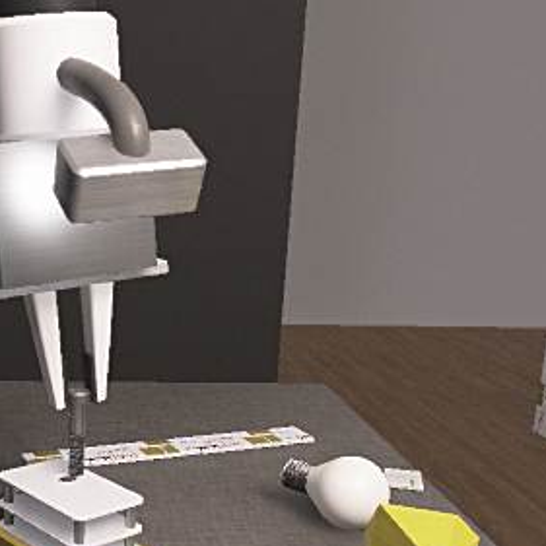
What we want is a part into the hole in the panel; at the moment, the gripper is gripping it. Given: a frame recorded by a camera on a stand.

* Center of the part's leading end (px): (76, 474)
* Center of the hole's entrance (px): (66, 477)
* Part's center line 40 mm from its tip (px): (77, 396)
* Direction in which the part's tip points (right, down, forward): [-0.03, 0.96, 0.27]
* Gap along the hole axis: 1.0 mm
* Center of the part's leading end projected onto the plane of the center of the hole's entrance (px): (76, 476)
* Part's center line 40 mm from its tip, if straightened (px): (77, 396)
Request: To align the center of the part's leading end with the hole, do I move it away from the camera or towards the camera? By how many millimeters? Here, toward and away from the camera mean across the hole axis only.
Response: Unclear from this view: probably between 5.0 mm towards and 6.0 mm away. A closer look or another angle would help.
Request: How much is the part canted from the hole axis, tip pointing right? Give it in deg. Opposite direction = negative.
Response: 0.0
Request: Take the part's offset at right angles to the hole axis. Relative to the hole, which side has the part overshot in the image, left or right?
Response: Right
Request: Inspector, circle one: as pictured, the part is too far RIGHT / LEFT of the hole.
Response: Right
